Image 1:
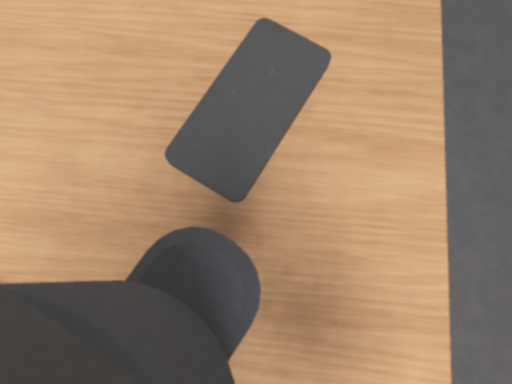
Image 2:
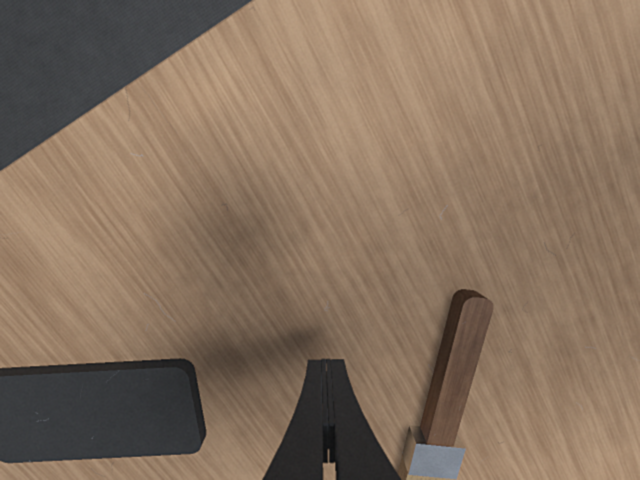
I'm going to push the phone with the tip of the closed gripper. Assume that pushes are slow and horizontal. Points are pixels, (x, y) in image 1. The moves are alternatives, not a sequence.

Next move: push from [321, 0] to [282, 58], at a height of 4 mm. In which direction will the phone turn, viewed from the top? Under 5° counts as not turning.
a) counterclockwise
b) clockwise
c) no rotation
c

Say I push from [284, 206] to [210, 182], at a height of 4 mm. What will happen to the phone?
It slides, and turns clockwise by about 20° (seen from above).

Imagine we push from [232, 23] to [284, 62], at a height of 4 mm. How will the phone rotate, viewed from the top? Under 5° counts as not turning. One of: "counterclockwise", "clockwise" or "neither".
clockwise
